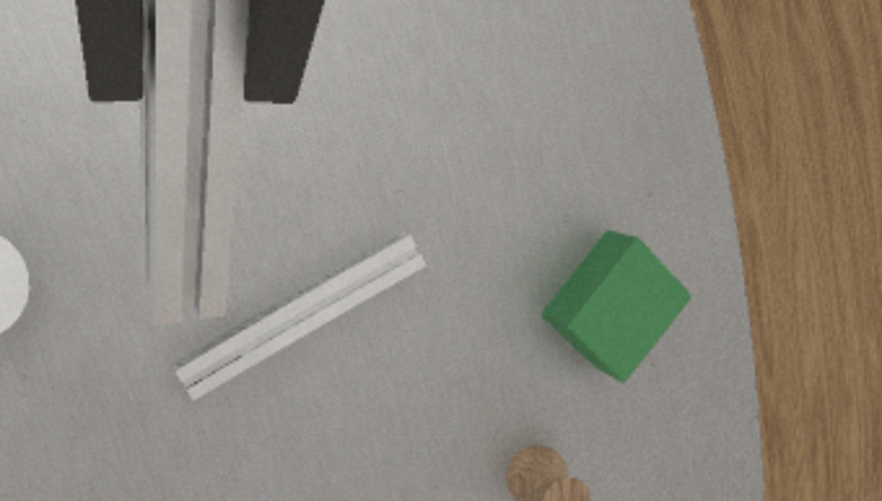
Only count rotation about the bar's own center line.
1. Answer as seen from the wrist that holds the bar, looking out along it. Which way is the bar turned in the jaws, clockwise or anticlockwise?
anticlockwise

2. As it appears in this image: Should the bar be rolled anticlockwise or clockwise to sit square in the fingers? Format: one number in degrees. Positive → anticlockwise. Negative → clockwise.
-11
